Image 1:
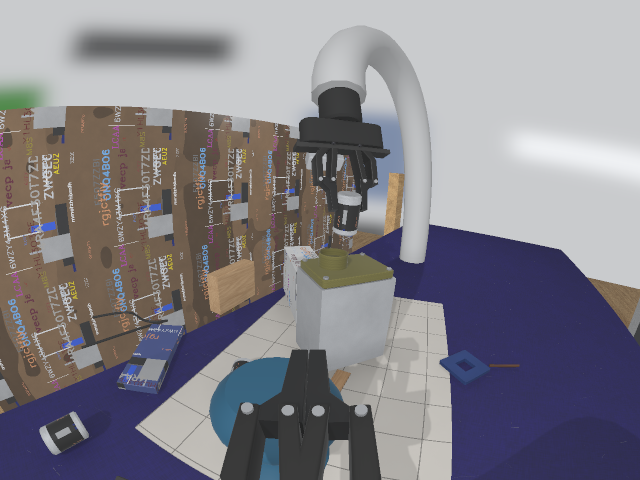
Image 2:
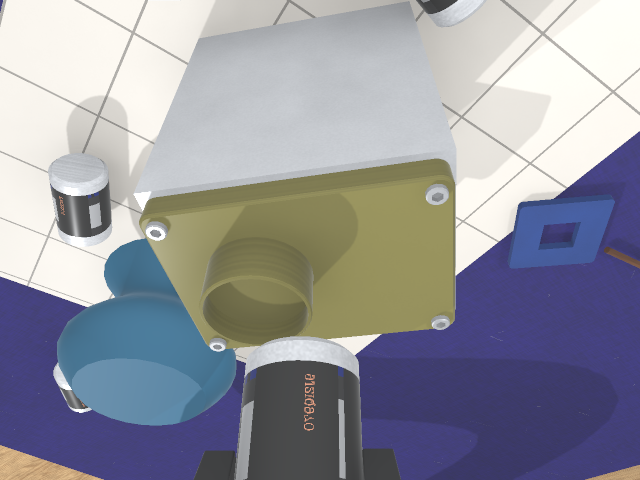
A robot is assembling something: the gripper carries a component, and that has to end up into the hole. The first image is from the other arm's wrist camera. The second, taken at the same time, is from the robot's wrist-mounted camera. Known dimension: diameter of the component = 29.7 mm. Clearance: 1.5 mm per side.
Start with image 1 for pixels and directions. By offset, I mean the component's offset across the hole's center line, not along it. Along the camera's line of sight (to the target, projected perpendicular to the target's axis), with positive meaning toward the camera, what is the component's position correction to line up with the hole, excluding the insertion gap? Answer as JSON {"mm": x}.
{"mm": 14}
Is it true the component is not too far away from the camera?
No
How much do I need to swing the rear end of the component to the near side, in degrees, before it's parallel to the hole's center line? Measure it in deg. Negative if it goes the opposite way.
-8.3
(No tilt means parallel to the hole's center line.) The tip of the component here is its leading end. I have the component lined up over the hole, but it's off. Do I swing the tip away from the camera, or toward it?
Toward the camera.
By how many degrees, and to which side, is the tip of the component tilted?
2.8° to the left
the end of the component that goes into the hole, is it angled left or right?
left
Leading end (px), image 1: (344,232)
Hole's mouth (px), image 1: (333,252)
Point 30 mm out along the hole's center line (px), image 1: (335,227)
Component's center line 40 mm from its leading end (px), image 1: (348,200)
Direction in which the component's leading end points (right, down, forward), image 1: [-0.09, 0.91, 0.40]
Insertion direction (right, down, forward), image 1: [-0.05, 0.96, 0.26]
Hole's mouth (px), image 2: (255,314)
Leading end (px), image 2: (302,358)
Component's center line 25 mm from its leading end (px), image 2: (299,456)
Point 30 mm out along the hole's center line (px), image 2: (245,402)
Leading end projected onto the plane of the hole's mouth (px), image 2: (305,294)
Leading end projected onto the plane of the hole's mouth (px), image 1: (343,249)
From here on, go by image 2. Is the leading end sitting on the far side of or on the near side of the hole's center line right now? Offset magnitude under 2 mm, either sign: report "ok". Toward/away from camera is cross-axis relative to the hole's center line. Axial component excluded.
Near side
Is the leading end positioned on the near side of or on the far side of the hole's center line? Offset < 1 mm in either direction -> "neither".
Near side
